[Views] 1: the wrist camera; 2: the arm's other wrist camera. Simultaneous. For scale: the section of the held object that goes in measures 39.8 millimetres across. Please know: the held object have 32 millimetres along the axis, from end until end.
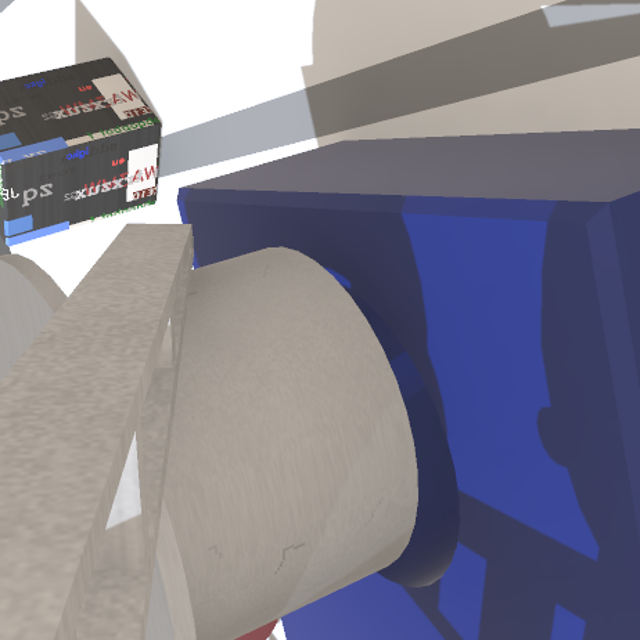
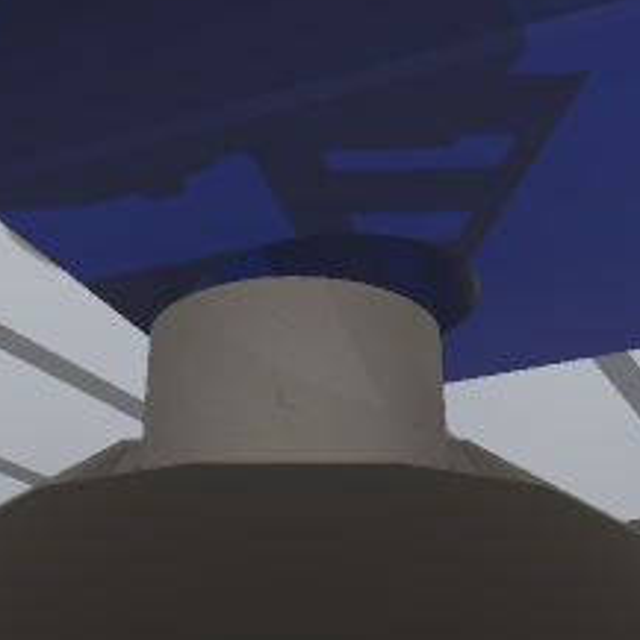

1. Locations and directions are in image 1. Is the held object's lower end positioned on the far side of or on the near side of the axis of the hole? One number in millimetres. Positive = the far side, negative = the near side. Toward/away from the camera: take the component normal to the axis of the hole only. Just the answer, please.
-3.9

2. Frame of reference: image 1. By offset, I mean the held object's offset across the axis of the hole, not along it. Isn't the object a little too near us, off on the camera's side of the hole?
Yes
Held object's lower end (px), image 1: (314, 409)
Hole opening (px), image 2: (334, 302)
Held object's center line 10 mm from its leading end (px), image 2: (294, 410)
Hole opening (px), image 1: (353, 431)
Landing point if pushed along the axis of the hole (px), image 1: (353, 393)
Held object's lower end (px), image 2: (294, 341)

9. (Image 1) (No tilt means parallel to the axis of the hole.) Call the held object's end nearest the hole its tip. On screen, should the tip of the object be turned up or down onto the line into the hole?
up

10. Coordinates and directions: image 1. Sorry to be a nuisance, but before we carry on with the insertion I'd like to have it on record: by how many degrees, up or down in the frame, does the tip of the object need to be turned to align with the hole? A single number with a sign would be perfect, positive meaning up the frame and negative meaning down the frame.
+2°
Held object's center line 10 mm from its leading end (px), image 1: (241, 437)
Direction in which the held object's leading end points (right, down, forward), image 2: [0.00, -0.84, 0.54]

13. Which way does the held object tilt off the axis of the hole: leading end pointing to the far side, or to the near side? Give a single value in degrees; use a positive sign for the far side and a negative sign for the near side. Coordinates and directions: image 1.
1

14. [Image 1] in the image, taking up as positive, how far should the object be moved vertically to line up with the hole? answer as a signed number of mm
-4.3 mm

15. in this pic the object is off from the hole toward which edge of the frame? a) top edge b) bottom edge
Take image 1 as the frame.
a
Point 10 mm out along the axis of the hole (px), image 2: (339, 369)
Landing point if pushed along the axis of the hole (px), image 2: (293, 304)
